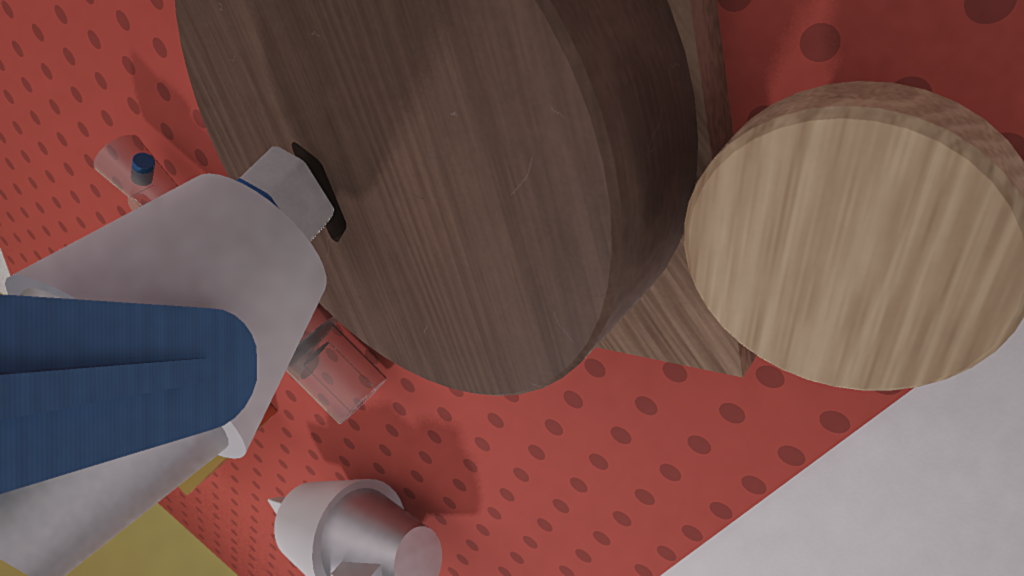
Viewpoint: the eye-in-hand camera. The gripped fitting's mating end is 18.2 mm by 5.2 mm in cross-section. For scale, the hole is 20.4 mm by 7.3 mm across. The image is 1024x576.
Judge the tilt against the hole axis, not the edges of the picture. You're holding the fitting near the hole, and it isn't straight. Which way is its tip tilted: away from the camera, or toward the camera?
away
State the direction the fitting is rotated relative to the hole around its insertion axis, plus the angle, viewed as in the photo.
clockwise, 4°
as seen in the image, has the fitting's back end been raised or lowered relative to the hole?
it's been lowered.
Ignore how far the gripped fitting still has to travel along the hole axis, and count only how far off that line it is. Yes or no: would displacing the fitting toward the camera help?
No
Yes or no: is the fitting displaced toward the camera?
Yes
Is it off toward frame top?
Yes
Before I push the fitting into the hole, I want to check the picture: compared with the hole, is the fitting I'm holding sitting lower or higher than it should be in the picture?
higher
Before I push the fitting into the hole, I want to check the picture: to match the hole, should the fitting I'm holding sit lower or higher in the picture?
lower
